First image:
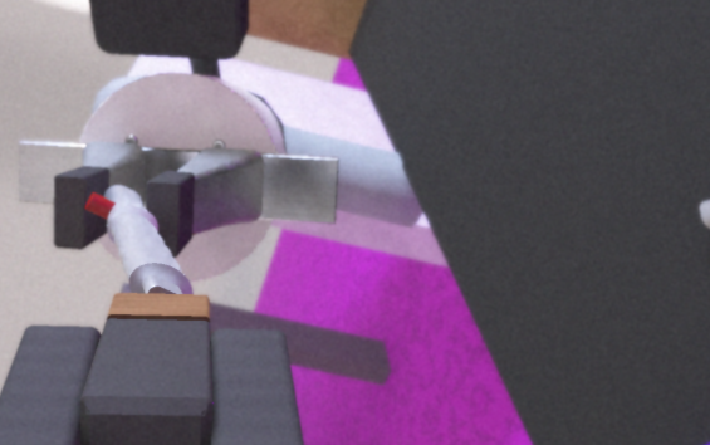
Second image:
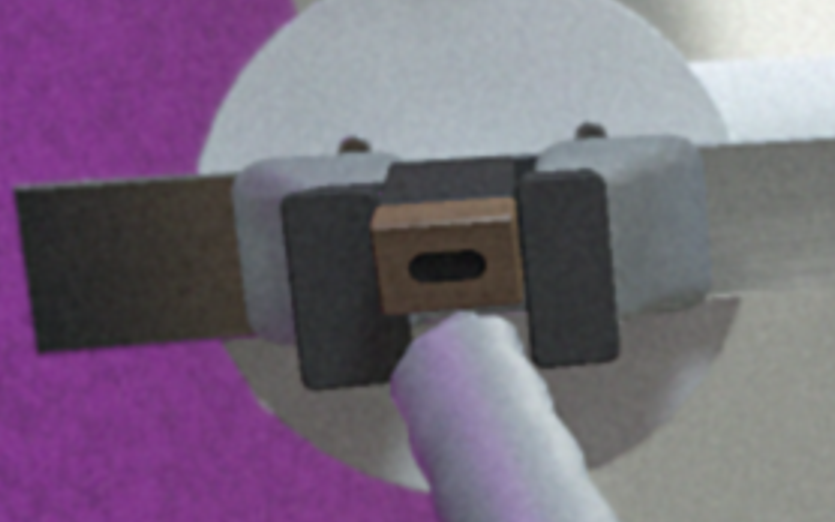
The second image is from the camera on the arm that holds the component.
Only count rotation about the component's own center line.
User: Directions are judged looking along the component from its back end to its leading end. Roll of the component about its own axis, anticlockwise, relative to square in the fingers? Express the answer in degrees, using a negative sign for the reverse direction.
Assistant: 26
